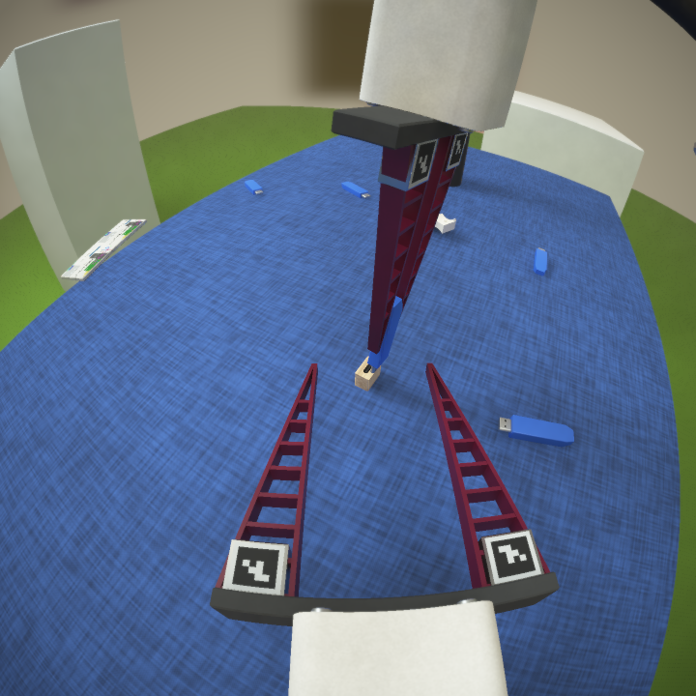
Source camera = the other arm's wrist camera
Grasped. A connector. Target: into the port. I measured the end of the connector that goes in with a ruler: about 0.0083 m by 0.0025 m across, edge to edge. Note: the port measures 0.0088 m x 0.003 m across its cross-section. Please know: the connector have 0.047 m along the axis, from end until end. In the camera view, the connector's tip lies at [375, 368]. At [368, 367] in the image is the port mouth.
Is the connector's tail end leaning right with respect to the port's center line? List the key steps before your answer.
Tip at [375, 368]
30 mm back along its center line: [386, 328]
If it were straight, that would be at [380, 328]
The difference has a component of 6.4 px right
At about 2.12 px/mm, that's 6.4 / 2.12 = 3.0 mm
Its tail end leans asin(3.0 / 30) = 6° that way, so its tip points left
=> yes
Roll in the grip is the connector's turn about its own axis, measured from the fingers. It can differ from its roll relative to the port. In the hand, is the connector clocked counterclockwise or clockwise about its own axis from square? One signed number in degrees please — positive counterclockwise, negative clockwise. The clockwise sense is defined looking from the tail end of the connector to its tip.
0
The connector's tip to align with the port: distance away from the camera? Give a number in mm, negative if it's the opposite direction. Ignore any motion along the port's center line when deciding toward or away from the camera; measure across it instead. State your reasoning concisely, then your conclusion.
Tip at [375, 368], port at [368, 367]
Gap along the axis ≈ 2.5 mm
Pushed straight in, it lands at [374, 371]
Its miss has a component of 3.0 px toward the camera
Scale that way ≈ 1.44 px/mm
Offset = 3.0 / 1.44 = 2.1 mm
=> 2.1
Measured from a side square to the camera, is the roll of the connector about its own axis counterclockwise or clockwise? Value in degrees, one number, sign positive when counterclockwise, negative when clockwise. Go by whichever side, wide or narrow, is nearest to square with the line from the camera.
-19
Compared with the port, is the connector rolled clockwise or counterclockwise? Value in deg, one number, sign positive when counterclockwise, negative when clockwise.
-2
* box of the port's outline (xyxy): [363, 362, 373, 373]
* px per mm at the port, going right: 1.8
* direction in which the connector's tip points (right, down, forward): [-0.12, 0.68, 0.73]
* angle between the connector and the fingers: 0°
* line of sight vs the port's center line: 39°
